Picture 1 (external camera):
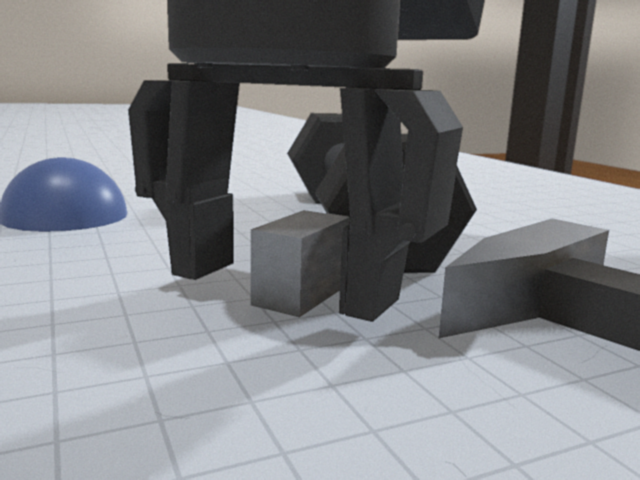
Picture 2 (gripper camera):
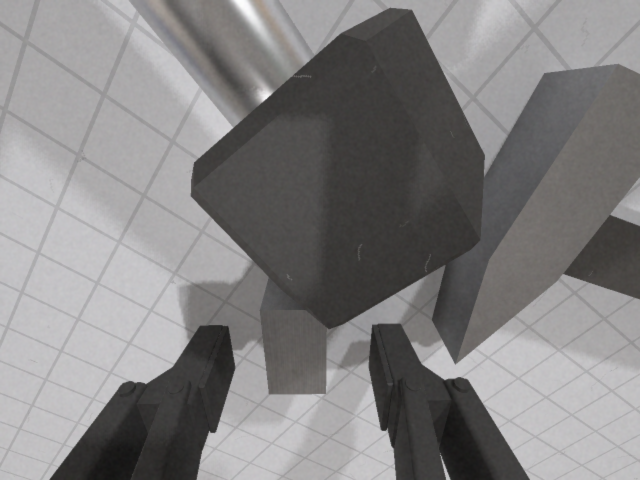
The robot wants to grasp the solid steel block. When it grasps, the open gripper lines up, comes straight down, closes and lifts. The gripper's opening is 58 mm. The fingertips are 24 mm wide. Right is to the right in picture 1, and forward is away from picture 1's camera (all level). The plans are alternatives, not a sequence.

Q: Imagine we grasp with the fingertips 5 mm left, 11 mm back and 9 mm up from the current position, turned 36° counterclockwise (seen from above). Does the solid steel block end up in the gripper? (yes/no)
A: no

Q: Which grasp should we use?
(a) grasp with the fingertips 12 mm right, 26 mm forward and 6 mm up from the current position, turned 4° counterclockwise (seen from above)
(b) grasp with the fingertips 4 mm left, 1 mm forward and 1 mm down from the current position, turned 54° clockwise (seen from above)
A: (a)

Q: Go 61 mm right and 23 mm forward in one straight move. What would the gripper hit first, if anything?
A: The hammer

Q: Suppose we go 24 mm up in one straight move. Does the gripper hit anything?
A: No

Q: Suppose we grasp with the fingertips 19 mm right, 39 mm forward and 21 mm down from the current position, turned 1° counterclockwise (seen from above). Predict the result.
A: A finger hits the table on the way in.
